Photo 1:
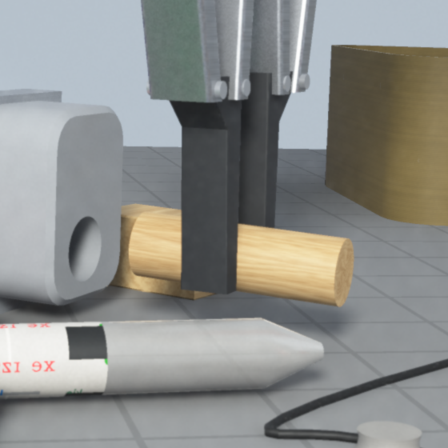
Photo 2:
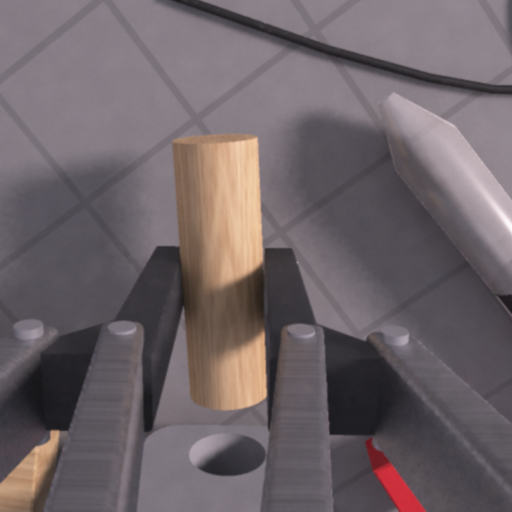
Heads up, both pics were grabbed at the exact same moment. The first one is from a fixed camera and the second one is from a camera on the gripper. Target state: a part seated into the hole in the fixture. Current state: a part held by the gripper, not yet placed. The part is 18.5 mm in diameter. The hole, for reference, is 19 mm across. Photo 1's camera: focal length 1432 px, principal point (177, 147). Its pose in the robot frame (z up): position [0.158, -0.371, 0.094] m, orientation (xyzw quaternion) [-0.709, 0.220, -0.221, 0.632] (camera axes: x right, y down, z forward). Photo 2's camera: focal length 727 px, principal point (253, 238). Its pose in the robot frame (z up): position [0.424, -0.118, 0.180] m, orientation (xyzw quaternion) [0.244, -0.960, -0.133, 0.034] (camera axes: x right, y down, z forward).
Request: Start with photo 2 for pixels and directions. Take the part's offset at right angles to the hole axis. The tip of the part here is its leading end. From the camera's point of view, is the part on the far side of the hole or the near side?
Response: The near side

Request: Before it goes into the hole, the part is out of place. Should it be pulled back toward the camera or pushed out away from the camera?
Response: Pushed out

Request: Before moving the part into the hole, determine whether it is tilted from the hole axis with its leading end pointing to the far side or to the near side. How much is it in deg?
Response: near side, 2 degrees

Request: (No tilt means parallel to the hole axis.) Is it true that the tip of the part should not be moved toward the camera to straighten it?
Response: Yes

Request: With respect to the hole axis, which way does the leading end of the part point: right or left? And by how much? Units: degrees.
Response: right, 4 degrees

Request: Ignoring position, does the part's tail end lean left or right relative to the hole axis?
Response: left

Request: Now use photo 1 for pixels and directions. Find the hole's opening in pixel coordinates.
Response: (85, 248)

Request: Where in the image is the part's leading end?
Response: (142, 243)

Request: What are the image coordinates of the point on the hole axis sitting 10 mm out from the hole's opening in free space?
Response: (115, 252)

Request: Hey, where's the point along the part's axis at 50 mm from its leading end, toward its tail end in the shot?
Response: (311, 267)

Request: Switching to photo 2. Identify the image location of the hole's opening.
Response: (227, 453)

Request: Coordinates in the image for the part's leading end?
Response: (229, 391)

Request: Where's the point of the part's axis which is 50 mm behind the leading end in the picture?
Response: (217, 181)

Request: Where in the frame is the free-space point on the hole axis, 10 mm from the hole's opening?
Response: (228, 417)

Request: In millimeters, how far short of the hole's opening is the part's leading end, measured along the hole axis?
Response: 18.8 mm

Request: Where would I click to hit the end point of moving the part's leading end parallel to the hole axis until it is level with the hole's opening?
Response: (228, 461)

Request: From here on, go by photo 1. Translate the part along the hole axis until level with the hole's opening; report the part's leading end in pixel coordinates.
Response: (84, 236)

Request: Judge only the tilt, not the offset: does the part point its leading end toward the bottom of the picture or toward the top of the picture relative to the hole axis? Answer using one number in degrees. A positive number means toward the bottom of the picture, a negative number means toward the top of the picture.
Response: -1

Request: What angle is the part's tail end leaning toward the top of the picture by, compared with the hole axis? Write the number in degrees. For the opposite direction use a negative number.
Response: -1
